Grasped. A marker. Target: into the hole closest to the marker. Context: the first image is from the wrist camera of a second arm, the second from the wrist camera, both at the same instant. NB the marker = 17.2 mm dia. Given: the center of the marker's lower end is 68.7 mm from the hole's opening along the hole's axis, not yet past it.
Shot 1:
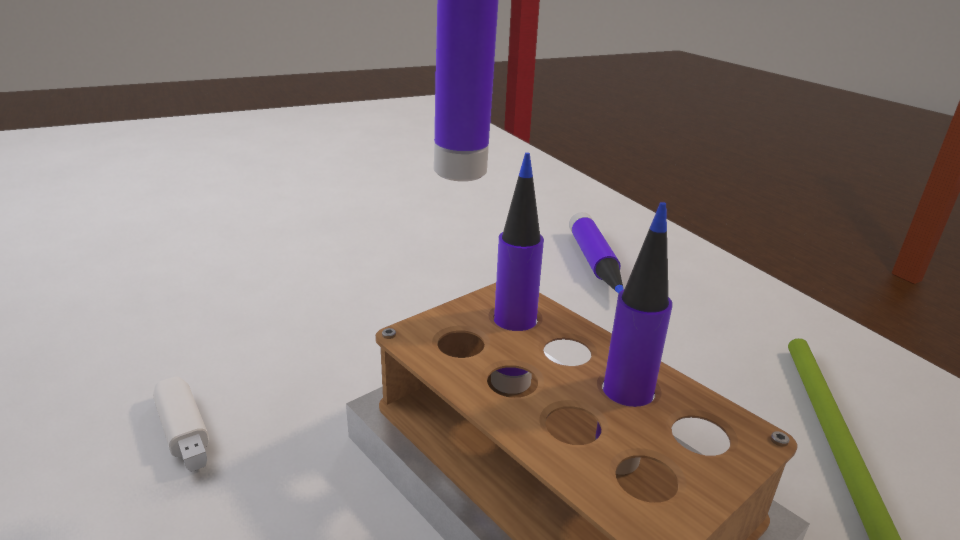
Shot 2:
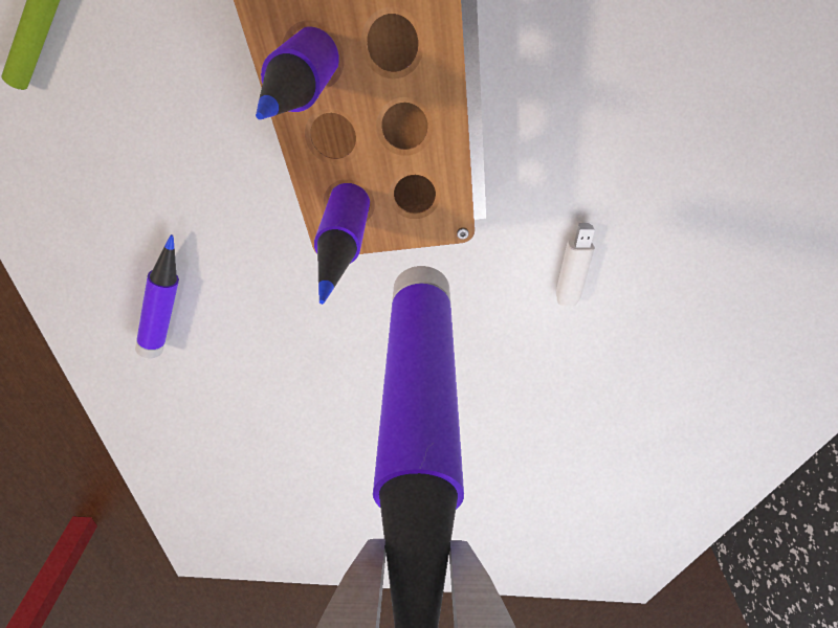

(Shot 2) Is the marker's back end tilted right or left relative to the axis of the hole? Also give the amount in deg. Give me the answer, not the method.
0°

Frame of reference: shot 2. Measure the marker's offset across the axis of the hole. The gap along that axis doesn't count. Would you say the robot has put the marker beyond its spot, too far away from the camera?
No

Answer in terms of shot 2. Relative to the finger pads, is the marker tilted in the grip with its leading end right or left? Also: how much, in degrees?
0°

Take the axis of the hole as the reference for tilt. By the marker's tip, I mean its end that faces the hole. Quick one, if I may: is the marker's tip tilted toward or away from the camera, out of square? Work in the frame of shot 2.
Away

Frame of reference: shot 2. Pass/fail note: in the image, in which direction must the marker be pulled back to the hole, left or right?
Left

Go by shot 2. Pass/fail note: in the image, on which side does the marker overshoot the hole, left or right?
Right
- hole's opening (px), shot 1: [461, 341]
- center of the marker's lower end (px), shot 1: [460, 172]
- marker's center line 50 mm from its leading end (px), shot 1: [467, 6]
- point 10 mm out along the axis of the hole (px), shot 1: [461, 319]
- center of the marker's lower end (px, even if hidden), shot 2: [421, 287]
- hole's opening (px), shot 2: [414, 195]
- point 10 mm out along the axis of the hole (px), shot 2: [414, 206]
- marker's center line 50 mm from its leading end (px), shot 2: [419, 416]
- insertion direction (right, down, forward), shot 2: [0.02, -0.63, 0.77]
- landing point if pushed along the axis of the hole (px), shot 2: [422, 191]
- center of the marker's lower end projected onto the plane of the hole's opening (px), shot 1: [456, 347]

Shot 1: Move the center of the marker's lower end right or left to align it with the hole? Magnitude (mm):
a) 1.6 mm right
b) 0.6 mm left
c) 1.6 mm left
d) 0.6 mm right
a

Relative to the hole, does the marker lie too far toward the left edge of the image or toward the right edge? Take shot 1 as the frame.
It lies too far toward the left edge.
